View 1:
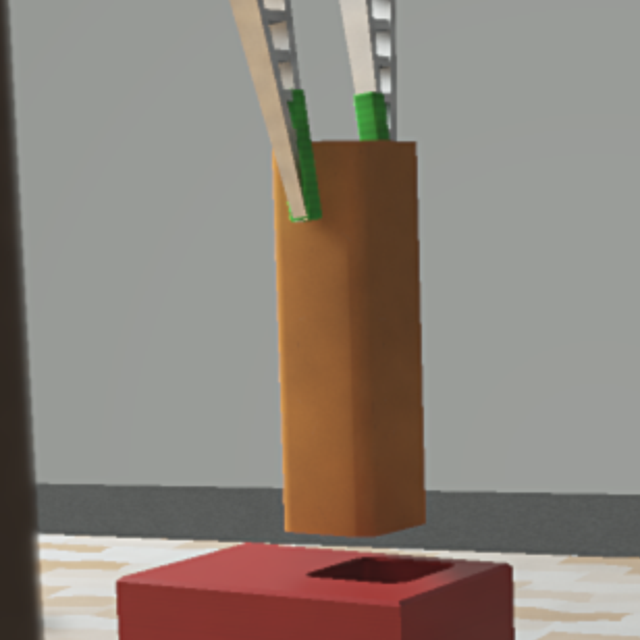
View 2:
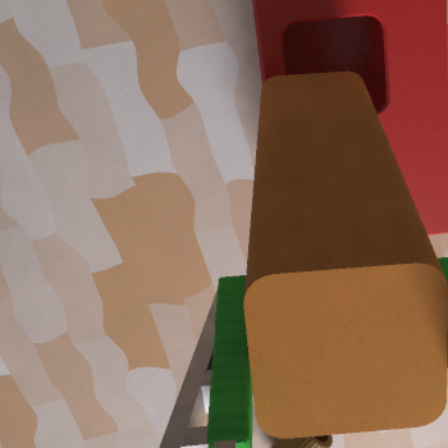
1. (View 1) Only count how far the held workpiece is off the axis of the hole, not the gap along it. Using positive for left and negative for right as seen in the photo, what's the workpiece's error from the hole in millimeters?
+7 mm

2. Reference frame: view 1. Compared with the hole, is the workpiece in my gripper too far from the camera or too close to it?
It's too far from the camera.
